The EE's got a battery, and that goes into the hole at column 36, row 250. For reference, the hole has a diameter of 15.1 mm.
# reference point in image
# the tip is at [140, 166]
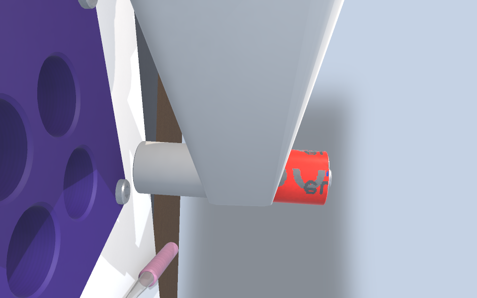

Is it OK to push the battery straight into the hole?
No. Shift the battery 18 mm down in the image and 39 mm toward the camera. Then push it straight in.
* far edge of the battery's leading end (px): [148, 169]
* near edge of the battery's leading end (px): [132, 164]
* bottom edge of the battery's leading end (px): [138, 193]
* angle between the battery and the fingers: 90 degrees
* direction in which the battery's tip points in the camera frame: [-1.00, -0.06, 0.07]
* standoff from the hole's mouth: 5 mm
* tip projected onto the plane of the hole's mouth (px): [121, 166]
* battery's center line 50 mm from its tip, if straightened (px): [324, 172]
